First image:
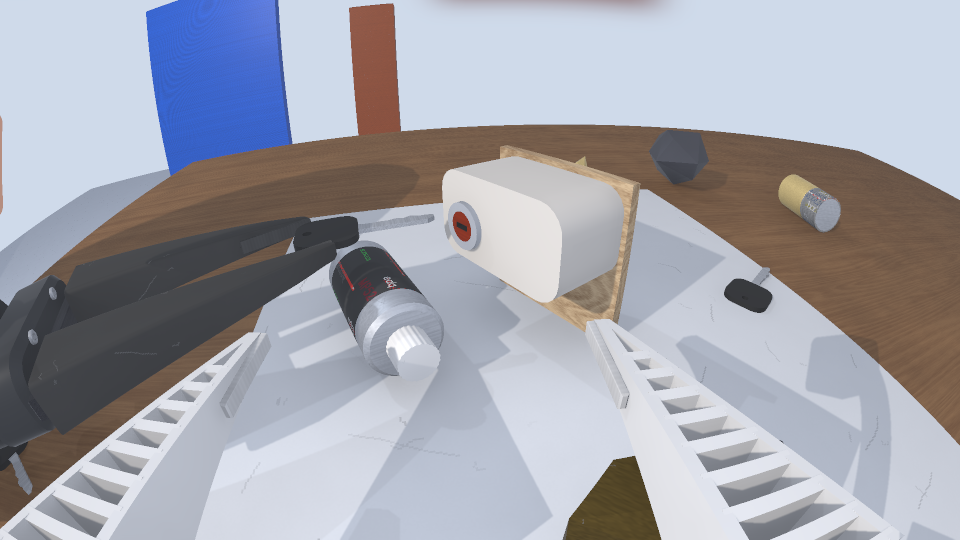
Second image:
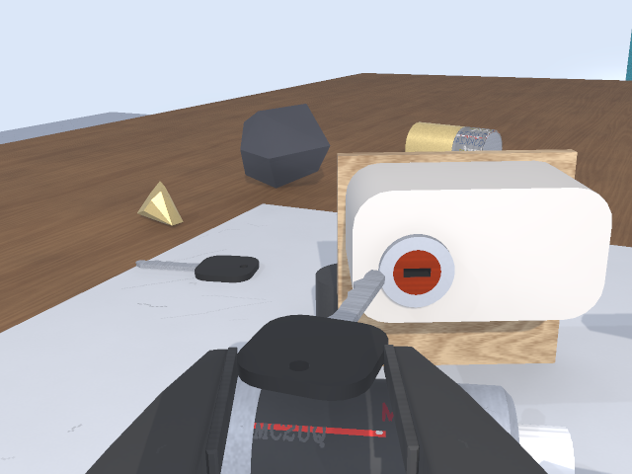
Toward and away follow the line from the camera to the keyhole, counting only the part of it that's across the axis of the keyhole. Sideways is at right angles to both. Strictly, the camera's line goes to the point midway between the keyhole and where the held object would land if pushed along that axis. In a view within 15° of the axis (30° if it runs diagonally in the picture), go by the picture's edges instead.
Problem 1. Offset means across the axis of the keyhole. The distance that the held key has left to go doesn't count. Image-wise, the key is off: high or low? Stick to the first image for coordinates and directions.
High
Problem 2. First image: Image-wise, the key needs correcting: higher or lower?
Lower
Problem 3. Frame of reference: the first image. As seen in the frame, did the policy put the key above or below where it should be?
Above
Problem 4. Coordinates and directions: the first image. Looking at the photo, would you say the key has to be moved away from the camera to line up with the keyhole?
No
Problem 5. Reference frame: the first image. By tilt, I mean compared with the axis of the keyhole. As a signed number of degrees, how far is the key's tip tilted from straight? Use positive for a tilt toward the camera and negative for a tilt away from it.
+19°
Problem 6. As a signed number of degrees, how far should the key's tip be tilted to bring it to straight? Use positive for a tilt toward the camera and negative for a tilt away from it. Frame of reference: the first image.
-19°
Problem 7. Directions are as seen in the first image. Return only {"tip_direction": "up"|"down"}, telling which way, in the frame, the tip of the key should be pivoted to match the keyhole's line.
{"tip_direction": "up"}
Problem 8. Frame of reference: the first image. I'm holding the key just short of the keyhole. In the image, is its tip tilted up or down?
Down
